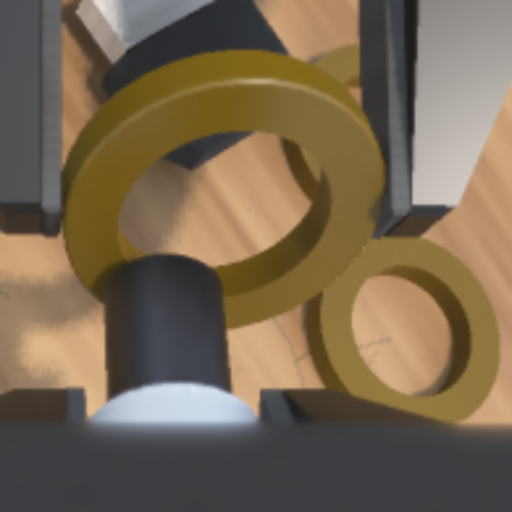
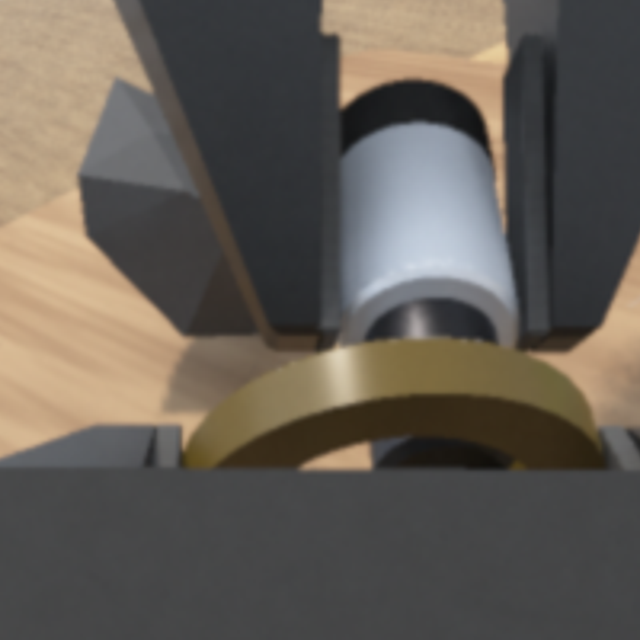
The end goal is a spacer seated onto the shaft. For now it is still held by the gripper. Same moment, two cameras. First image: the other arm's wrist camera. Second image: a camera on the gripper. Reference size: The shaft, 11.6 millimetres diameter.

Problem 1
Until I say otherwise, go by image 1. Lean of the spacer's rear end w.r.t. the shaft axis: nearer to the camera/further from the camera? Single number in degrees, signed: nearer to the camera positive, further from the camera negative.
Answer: -7
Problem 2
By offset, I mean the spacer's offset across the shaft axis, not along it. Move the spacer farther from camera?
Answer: Yes
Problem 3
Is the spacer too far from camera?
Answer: No
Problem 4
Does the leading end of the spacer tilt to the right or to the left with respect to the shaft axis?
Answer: right
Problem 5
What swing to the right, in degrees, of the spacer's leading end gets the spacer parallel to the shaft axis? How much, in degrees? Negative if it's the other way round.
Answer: -6
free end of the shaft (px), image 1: (162, 285)
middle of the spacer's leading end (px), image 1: (224, 220)
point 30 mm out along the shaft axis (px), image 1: (149, 71)
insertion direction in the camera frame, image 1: [0.01, 0.85, -0.53]
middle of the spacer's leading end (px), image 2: (385, 458)
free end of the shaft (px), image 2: (446, 486)
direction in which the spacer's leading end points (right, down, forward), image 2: [-0.08, -0.83, 0.56]
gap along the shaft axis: 3 mm
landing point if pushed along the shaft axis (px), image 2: (383, 431)
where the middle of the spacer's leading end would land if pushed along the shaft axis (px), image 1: (226, 242)
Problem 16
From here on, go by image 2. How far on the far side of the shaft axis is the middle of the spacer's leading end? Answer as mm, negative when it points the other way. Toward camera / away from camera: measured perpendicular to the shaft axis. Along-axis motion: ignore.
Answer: -7
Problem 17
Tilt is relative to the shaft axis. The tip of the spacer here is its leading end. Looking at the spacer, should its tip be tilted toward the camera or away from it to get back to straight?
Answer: away
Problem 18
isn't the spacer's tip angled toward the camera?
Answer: yes
